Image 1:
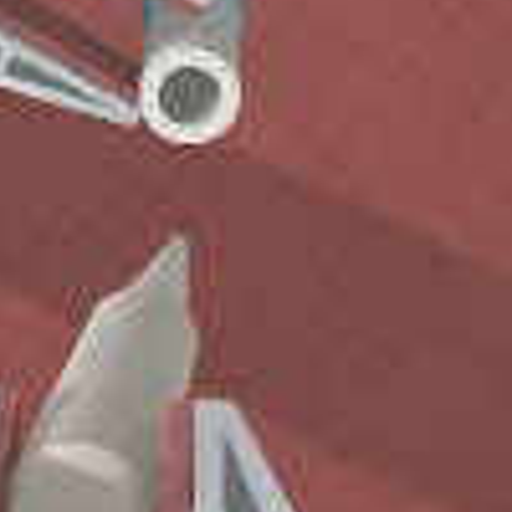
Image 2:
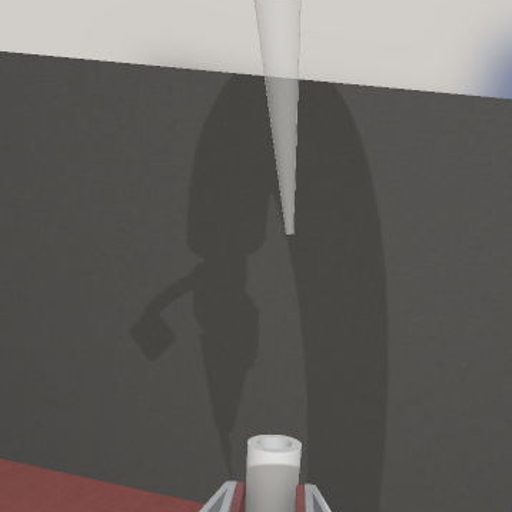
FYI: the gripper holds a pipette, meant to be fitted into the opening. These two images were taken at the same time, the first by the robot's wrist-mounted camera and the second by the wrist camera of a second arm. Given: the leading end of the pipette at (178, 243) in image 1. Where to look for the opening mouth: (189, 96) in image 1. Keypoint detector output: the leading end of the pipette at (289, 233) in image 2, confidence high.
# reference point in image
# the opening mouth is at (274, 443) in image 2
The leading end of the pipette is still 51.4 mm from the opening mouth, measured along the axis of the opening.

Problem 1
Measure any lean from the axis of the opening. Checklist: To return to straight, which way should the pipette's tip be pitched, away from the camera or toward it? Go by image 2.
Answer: The tip should be pitched 9° toward the camera.
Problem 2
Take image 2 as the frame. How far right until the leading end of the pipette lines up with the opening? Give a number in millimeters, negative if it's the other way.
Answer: -0.5
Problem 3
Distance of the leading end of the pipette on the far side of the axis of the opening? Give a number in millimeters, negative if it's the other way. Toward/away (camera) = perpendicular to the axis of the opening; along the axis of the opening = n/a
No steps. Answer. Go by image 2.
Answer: -0.3
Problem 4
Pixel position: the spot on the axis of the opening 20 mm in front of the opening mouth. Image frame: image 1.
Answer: (187, 146)
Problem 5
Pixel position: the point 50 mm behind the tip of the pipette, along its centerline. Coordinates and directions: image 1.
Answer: (129, 374)
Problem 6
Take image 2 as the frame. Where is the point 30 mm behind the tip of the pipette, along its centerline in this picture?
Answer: (280, 56)
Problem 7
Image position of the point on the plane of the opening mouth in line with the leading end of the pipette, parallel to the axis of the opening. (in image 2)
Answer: (276, 443)
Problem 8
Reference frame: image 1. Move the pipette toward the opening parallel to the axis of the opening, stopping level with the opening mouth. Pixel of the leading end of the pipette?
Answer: (186, 98)
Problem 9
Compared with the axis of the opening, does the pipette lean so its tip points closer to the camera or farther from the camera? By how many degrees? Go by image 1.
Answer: Farther, 11 deg
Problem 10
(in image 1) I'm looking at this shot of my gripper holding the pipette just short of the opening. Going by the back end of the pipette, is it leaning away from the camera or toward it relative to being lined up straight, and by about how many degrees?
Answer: Toward the camera, 11°
